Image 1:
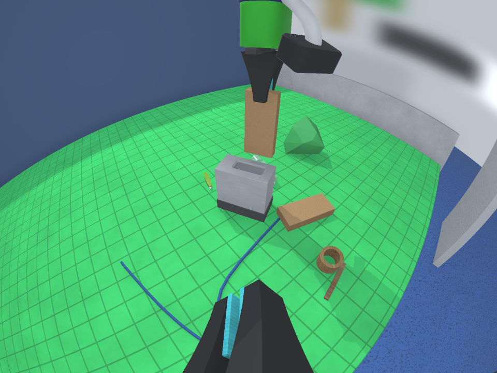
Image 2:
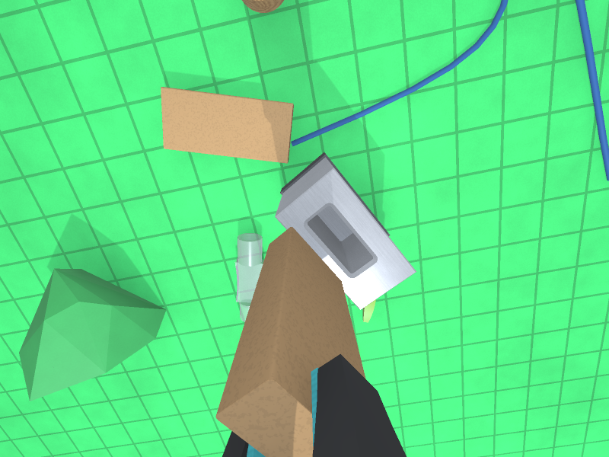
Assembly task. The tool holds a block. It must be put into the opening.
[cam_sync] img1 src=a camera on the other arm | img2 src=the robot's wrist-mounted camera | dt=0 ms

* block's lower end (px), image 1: (259,152)
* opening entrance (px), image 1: (248,167)
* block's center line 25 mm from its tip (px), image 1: (260,136)
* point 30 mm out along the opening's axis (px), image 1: (249,148)
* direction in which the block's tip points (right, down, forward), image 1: [-0.02, 0.73, 0.68]
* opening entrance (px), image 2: (341,242)
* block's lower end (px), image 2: (306,264)
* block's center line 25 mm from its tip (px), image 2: (306,291)
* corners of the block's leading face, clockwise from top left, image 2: (267,245), (291,225), (342,282), (319,299)
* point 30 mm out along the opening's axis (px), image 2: (349,267)
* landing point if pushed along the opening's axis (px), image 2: (306,251)
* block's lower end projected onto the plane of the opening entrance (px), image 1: (258,161)
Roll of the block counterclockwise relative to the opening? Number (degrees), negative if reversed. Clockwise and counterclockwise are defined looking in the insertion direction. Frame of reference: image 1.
0
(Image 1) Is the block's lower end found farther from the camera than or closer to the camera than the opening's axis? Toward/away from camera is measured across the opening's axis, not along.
farther
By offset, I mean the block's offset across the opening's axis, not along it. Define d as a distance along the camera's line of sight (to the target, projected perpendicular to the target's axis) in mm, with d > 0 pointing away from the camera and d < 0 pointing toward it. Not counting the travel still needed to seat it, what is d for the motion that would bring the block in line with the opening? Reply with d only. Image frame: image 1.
-14.3
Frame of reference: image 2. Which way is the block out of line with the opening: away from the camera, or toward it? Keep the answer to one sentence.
It is out of line away from the camera.
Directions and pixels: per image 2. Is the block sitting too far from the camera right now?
Yes
